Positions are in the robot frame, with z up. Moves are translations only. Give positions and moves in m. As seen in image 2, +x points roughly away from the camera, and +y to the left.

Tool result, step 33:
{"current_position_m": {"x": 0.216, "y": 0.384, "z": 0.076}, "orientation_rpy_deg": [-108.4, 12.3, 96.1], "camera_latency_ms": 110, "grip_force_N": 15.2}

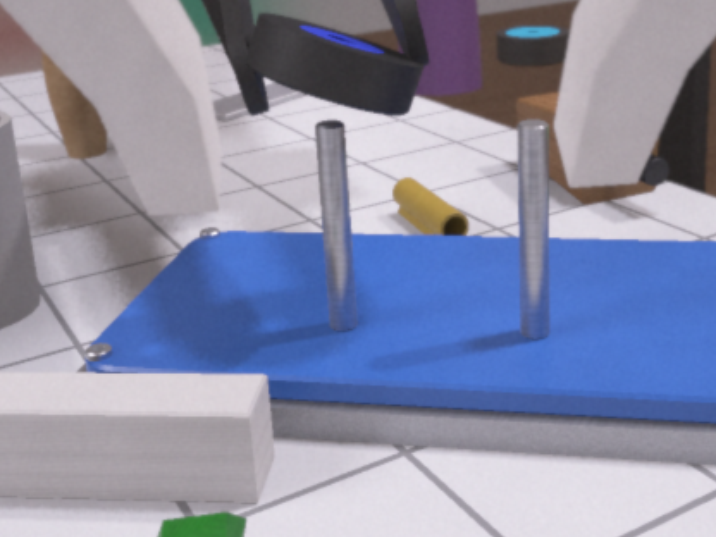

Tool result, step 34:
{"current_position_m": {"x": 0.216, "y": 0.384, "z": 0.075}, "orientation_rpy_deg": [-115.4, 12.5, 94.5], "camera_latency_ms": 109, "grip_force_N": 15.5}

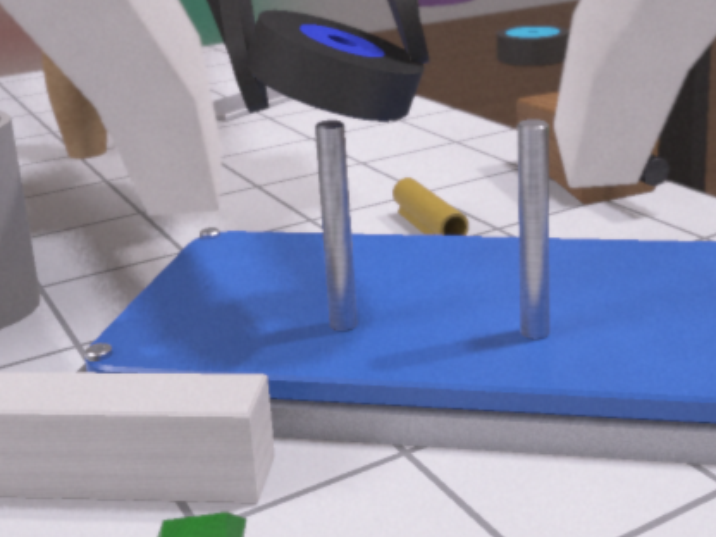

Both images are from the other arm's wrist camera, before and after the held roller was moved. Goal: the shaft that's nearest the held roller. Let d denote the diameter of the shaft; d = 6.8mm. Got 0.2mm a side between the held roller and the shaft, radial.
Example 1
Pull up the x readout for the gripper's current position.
0.216 m
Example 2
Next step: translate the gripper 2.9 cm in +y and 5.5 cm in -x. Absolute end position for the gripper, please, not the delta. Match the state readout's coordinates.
{"x": 0.161, "y": 0.413, "z": 0.075}
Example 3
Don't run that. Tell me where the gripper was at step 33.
{"x": 0.216, "y": 0.384, "z": 0.076}
